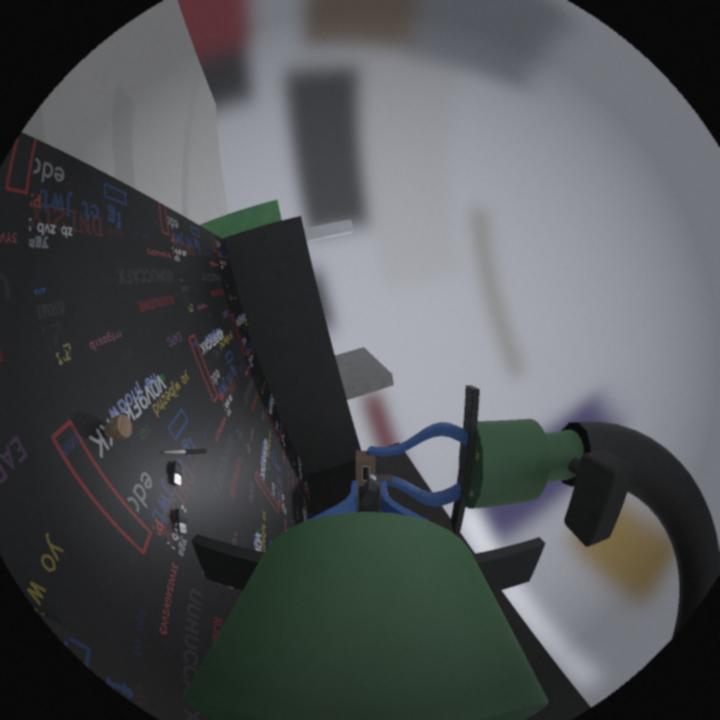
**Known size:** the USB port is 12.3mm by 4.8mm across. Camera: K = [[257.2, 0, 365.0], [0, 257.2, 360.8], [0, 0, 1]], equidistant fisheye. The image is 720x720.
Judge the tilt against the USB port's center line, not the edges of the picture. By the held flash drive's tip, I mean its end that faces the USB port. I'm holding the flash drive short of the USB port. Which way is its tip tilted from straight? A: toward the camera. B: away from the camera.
B
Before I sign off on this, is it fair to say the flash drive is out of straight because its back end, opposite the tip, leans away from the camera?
No
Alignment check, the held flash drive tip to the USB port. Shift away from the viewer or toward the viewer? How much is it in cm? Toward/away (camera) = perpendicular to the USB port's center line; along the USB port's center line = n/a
Away, 0.26 cm
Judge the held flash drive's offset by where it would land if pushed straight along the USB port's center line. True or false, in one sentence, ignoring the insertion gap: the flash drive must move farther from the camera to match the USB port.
True, it must move farther from the camera.
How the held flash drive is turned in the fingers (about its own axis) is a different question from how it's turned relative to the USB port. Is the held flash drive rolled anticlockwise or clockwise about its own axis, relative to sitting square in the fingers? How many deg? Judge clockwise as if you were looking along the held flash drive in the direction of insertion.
Clockwise, 30°
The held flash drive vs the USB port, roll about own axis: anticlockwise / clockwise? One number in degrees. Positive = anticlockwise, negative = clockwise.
-30
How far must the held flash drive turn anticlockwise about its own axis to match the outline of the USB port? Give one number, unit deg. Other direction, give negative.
30
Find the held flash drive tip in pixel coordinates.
[369, 482]
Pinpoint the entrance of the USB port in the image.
[365, 473]
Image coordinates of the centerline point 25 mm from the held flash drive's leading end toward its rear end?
[368, 495]
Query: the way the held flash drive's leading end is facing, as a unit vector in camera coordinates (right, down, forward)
[0.03, 0.12, 0.99]
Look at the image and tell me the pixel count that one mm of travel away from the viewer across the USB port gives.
1.1
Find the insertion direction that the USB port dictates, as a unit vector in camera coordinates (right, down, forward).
[-0.04, -0.04, 1.00]
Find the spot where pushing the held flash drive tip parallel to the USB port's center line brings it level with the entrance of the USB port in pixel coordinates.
[367, 470]
